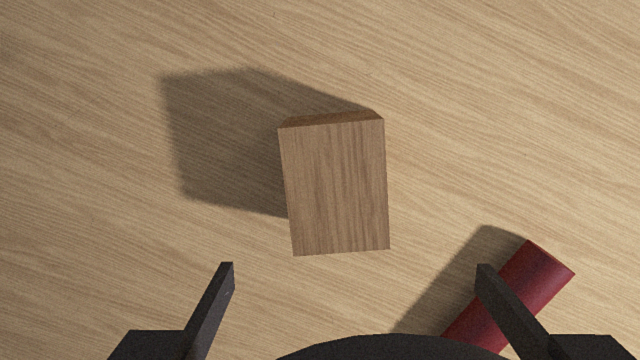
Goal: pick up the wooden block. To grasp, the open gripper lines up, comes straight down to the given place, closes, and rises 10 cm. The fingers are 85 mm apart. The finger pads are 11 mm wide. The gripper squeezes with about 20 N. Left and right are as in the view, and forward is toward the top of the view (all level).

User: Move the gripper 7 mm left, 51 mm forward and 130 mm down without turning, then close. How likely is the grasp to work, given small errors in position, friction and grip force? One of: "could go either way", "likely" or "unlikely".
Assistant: unlikely

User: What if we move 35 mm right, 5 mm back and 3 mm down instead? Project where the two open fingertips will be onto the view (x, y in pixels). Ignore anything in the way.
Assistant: (332, 282) and (566, 284)

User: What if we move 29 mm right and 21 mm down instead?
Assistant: (317, 248) and (527, 249)

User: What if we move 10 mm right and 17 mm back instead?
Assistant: (263, 314) and (495, 317)

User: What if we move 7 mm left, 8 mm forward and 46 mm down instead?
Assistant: (242, 208) and (424, 208)
